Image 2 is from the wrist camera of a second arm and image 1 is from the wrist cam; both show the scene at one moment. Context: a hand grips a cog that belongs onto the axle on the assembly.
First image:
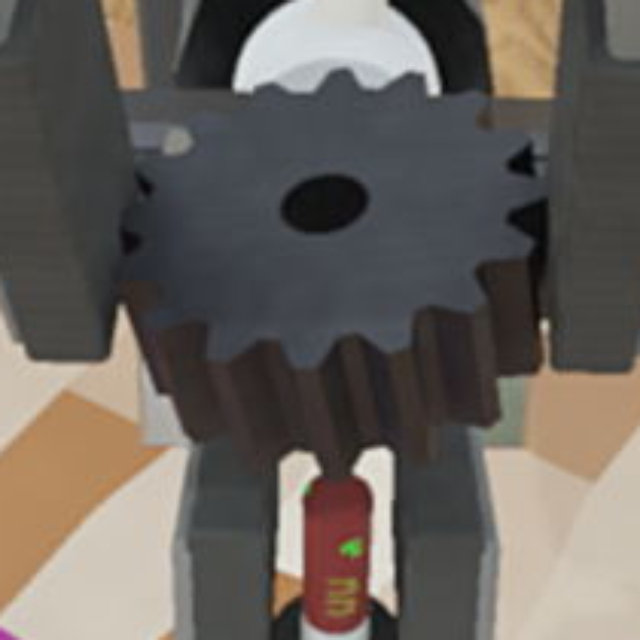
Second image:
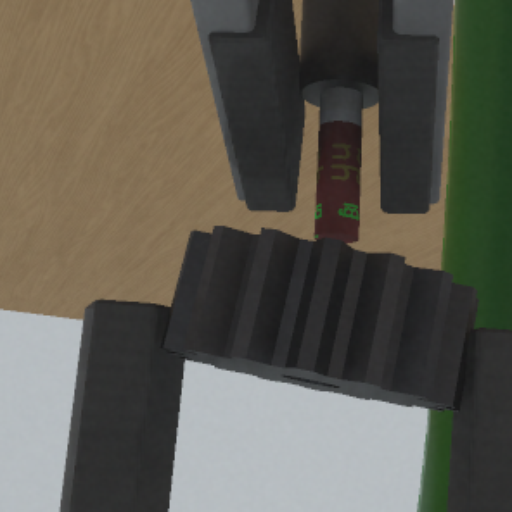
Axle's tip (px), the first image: (337, 498)
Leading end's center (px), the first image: (351, 320)
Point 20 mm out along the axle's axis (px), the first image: (340, 357)
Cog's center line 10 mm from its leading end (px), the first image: (334, 247)
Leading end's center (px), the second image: (334, 271)
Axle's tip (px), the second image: (336, 238)
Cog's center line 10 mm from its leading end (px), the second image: (319, 341)
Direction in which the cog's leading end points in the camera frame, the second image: [0.19, -0.95, 0.25]
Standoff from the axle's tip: 8.5 mm
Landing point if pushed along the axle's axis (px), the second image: (336, 212)
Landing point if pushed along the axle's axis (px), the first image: (349, 377)
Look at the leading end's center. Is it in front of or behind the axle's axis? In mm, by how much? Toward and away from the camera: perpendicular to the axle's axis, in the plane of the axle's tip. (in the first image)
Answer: 15.8 mm behind
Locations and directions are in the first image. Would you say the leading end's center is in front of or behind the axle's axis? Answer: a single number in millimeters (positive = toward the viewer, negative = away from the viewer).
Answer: -15.8
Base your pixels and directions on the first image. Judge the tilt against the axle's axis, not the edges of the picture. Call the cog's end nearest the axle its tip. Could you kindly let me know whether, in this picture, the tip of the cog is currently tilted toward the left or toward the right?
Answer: The tip is tilted toward the right.
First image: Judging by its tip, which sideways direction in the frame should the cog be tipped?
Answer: Left
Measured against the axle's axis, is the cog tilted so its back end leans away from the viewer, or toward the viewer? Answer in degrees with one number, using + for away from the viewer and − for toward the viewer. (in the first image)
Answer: 0
